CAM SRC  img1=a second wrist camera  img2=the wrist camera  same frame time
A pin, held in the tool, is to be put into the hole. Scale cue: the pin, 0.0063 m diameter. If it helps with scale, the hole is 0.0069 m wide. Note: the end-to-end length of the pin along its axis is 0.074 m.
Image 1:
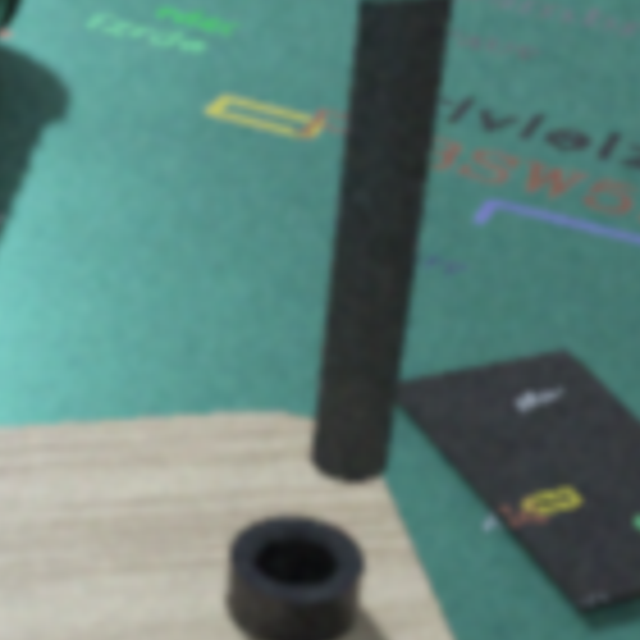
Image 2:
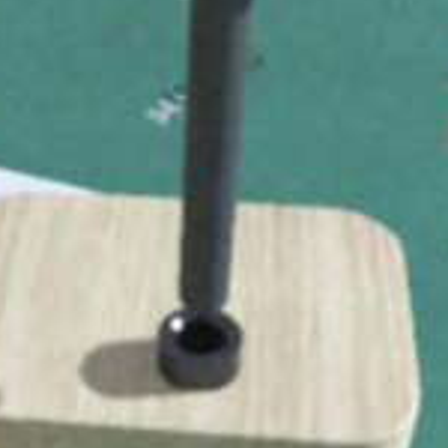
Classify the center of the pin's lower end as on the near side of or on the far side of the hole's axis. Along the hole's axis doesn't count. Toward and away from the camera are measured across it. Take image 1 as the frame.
Far side
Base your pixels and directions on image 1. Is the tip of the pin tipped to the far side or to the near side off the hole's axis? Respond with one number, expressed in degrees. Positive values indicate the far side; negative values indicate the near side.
0
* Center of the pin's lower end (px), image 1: (349,460)
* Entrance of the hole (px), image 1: (297,556)
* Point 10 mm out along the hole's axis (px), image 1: (307,456)
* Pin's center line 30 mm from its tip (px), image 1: (393,101)
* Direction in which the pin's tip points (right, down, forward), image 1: [-0.07, 0.78, 0.62]
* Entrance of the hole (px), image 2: (200,334)
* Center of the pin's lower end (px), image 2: (203,296)
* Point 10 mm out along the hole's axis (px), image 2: (203,273)
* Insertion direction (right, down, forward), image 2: [-0.01, 0.73, 0.68]
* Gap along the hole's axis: 9.1 mm
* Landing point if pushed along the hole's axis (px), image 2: (199,352)
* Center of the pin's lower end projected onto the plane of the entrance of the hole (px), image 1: (337,551)
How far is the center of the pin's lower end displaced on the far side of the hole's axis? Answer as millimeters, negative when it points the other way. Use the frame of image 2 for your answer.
-3.5
